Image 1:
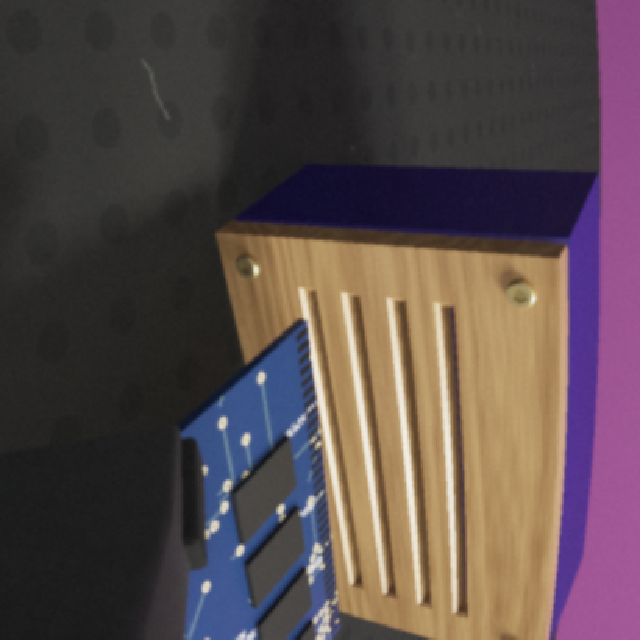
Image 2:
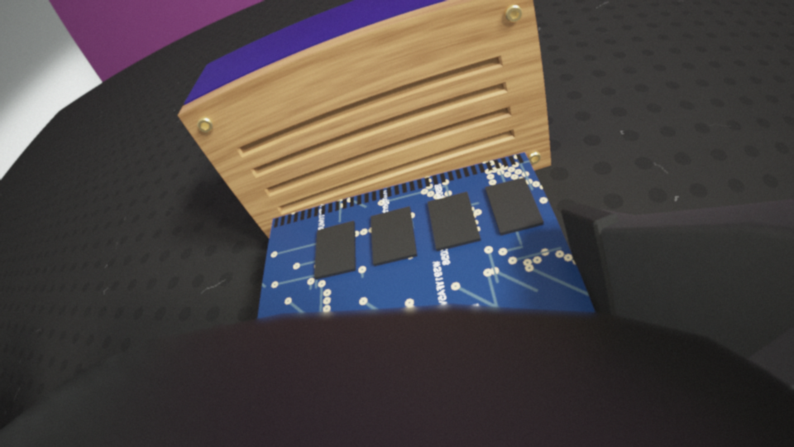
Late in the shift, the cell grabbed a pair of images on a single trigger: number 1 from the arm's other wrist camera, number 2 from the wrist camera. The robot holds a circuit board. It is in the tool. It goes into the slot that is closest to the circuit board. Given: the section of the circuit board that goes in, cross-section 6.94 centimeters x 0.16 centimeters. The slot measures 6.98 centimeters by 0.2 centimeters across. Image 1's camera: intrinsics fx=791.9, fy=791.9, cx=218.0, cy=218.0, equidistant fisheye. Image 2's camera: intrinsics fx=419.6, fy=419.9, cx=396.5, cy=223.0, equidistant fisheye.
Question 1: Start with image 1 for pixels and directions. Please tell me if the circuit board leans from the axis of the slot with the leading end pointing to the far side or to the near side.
Far side
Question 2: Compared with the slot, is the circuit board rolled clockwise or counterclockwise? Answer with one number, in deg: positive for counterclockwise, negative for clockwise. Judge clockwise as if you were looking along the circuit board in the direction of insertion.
-1.5
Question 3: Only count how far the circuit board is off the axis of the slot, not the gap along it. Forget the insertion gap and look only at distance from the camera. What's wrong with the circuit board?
Too close to the camera.
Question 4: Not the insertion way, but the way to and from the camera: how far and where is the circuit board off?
1.3 mm too close to the camera
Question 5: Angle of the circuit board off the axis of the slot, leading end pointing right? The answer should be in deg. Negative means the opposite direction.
+1.9
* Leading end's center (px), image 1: (324, 496)
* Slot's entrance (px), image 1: (336, 460)
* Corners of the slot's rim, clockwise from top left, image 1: (303, 296), (314, 298), (360, 584), (351, 581)
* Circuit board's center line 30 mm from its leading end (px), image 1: (223, 613)
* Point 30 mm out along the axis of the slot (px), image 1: (246, 575)
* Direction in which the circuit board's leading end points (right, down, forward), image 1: [0.57, -0.35, 0.74]
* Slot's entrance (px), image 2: (392, 171)
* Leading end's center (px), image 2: (394, 187)
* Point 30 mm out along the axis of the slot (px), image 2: (409, 254)
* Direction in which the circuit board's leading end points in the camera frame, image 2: [-0.08, -0.72, 0.69]
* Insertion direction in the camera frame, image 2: [-0.13, -0.71, 0.70]
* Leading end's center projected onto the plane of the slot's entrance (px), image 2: (390, 165)
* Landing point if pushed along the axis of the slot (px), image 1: (348, 463)
